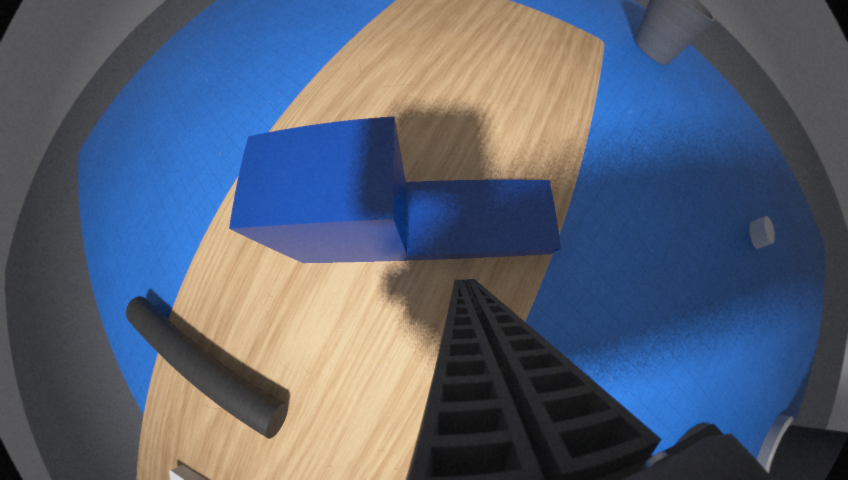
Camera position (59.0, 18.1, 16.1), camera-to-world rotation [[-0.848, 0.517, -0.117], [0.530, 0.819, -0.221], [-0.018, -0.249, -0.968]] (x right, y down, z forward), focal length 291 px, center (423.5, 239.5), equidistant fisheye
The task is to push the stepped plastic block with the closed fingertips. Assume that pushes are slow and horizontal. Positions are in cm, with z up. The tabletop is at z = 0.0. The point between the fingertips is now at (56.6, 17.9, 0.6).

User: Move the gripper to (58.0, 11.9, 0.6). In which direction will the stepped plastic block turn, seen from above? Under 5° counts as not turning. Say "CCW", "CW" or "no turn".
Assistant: CCW
